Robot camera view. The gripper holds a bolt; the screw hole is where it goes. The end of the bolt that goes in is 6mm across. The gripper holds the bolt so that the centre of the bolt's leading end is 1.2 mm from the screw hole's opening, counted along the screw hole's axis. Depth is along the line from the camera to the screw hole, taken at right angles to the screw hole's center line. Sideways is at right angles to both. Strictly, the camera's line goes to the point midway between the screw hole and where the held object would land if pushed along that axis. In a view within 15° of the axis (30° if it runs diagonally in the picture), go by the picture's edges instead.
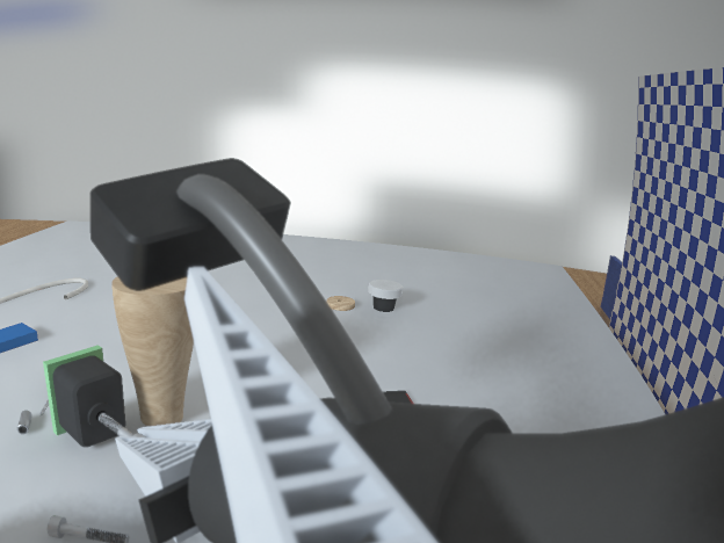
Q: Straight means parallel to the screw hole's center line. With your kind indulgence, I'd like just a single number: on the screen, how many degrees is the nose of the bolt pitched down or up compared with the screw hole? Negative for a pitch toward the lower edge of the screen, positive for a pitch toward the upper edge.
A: -3°
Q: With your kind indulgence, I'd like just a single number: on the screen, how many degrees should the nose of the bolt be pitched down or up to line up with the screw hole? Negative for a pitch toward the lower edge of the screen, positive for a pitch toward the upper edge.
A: +3°
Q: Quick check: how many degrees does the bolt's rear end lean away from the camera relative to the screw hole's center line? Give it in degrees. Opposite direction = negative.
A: +2
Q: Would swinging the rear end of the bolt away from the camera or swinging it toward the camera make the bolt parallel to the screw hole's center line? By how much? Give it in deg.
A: 2 degrees toward
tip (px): (102, 417)
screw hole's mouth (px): (101, 416)
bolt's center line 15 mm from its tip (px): (116, 427)
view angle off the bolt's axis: 42 degrees
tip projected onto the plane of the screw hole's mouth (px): (101, 416)
